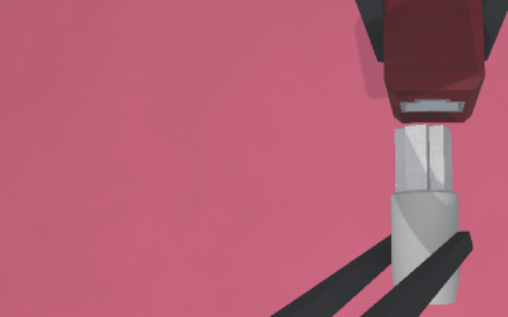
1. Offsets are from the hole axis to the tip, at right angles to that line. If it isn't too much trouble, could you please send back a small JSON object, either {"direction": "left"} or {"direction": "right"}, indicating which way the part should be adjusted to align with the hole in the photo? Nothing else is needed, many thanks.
{"direction": "right"}
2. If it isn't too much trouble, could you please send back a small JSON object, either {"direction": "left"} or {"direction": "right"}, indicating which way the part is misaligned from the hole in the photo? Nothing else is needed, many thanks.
{"direction": "left"}
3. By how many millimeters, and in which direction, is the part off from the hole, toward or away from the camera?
6 mm away from the camera
